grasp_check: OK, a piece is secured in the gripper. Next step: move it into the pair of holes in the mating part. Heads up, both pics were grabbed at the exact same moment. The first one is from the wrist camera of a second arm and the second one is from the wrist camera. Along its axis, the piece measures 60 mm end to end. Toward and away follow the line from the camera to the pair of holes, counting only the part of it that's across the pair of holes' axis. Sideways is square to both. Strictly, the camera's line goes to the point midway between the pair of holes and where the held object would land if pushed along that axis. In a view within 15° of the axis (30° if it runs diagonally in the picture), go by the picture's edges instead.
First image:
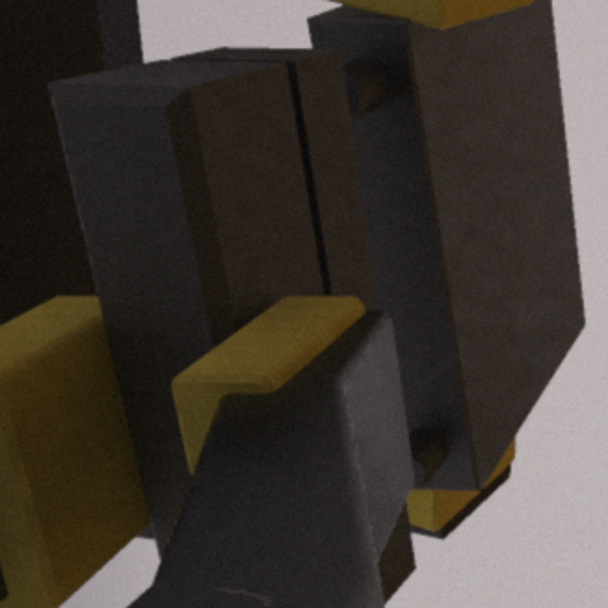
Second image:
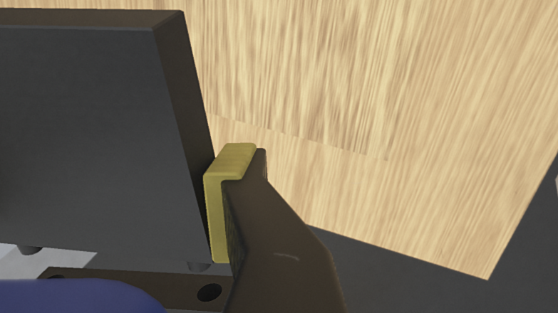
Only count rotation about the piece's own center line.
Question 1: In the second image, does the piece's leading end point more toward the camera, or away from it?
away
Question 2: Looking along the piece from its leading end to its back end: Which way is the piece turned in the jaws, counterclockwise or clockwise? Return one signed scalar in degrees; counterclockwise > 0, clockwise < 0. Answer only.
10
